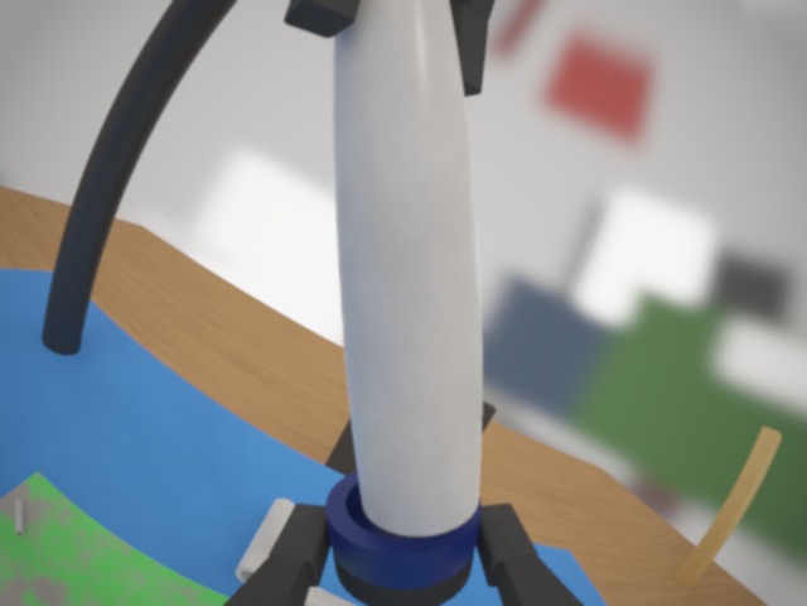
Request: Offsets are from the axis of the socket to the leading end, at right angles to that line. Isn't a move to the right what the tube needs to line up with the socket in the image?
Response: No
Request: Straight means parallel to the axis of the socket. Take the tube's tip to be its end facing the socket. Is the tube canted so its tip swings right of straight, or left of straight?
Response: Right
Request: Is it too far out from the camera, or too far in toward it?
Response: Too far in toward the camera, 4.4 mm.
